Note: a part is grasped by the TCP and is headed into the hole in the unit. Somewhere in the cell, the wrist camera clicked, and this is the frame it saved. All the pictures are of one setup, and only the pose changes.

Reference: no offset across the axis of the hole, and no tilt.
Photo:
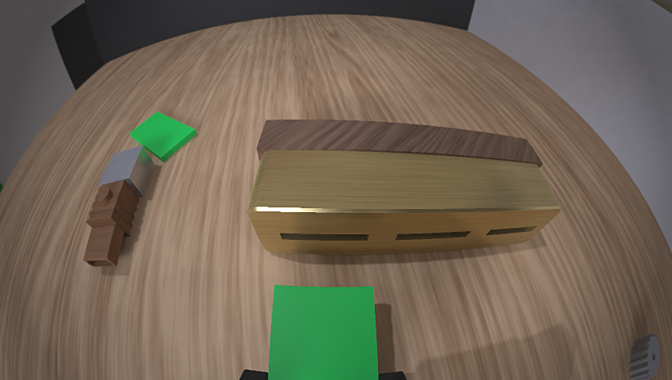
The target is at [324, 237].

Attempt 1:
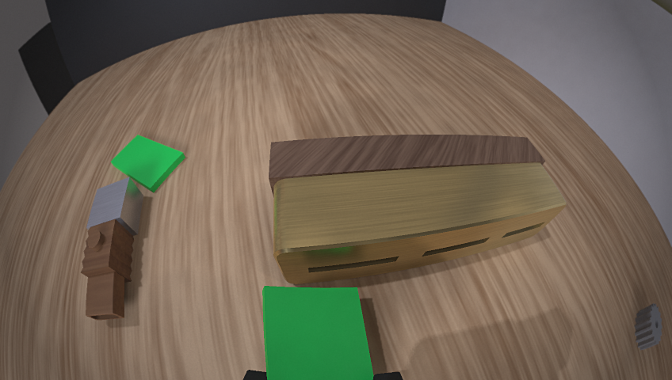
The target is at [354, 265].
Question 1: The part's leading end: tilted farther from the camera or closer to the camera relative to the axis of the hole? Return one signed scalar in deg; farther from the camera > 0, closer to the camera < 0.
2

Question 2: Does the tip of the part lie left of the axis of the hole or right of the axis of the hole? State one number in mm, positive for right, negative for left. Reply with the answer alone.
-18.7

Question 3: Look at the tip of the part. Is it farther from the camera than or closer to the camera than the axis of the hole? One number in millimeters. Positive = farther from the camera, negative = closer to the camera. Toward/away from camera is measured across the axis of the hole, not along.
-2.1

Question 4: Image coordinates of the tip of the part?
[311, 289]

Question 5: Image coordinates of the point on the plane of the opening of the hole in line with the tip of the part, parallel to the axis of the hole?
[309, 269]

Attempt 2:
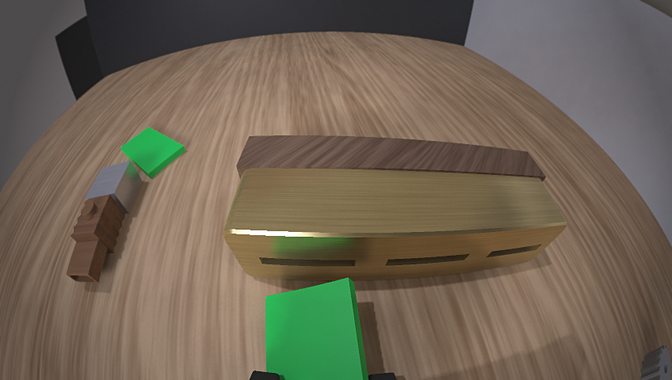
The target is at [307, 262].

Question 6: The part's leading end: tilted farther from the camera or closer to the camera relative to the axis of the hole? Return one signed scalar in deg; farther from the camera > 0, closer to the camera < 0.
0

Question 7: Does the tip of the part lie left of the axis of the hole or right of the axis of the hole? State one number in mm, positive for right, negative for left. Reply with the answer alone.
0.5

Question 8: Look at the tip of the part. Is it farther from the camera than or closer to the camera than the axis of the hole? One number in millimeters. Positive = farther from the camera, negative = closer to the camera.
6.5

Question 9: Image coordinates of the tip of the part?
[307, 290]

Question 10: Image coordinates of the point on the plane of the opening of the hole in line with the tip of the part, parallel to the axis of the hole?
[308, 269]

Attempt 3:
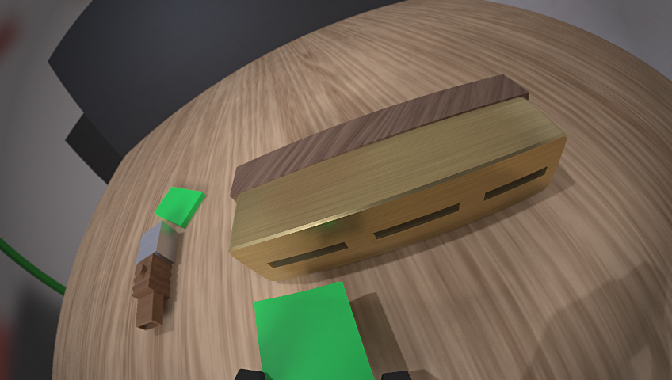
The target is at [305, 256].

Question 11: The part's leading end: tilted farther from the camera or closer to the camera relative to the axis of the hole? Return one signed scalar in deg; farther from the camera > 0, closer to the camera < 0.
6

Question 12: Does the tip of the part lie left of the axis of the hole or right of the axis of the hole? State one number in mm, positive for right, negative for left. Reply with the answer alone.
-4.2

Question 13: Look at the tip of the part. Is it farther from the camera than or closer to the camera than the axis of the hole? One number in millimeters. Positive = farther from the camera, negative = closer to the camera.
1.6

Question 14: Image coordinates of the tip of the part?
[298, 294]

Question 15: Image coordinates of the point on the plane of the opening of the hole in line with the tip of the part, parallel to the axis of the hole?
[296, 258]

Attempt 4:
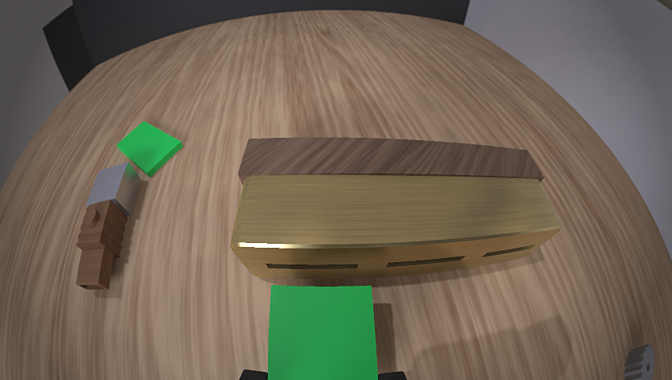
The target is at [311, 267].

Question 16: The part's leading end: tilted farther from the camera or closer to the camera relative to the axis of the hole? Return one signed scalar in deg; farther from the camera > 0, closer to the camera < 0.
-1

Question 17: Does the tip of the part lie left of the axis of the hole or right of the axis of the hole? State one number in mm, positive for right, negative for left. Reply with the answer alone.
3.8

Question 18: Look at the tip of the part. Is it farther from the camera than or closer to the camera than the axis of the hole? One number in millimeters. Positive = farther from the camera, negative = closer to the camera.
-4.5

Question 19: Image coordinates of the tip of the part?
[321, 288]

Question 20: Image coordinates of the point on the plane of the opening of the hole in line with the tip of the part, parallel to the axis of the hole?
[321, 263]
